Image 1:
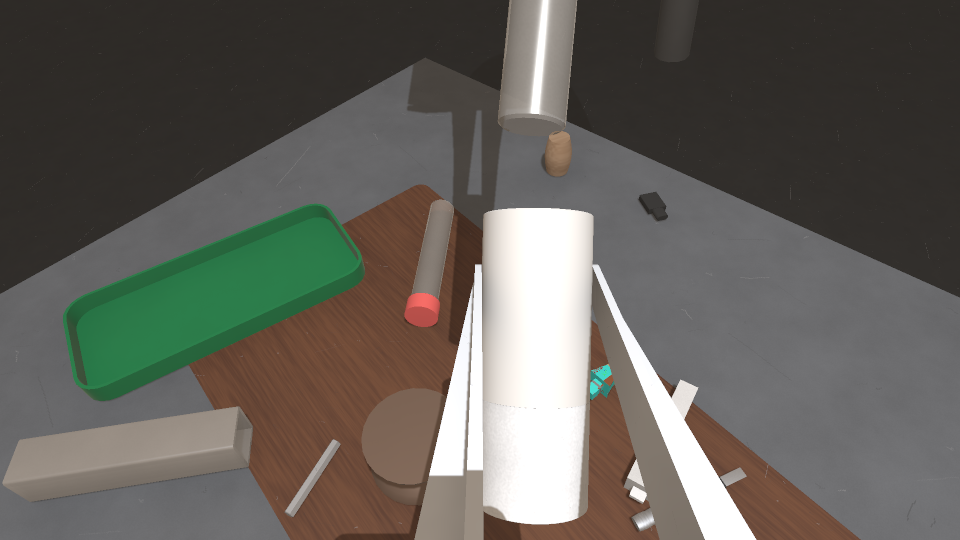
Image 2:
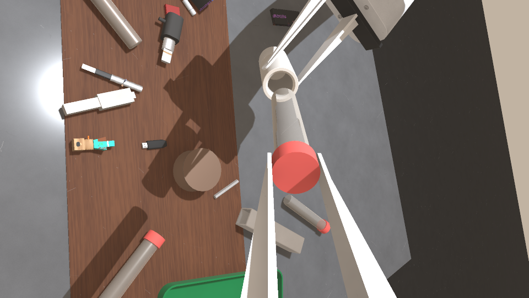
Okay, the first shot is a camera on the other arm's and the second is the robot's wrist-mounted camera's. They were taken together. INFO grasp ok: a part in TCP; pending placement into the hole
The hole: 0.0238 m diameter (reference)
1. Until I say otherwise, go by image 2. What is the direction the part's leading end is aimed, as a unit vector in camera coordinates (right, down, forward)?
[0.00, -0.45, 0.89]
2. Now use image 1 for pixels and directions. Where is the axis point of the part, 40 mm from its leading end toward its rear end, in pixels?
[542, 3]
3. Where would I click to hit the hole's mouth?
[537, 215]
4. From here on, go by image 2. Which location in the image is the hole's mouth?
[280, 85]
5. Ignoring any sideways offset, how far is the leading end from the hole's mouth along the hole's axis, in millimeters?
28 mm
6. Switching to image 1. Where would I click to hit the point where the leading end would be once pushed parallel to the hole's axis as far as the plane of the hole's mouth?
[529, 216]
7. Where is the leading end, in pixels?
[531, 127]
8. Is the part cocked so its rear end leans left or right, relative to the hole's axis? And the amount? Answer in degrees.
right, 4 degrees
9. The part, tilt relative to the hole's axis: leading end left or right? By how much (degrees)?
left, 4 degrees
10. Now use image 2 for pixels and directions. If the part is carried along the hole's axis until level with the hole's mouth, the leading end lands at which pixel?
[280, 88]
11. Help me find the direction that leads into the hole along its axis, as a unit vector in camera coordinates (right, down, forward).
[-0.06, -0.49, 0.87]
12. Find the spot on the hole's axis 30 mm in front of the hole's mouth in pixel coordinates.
[284, 96]
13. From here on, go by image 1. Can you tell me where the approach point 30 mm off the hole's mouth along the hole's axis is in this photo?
[540, 119]
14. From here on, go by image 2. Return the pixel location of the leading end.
[283, 99]
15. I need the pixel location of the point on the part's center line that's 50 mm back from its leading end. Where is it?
[287, 121]
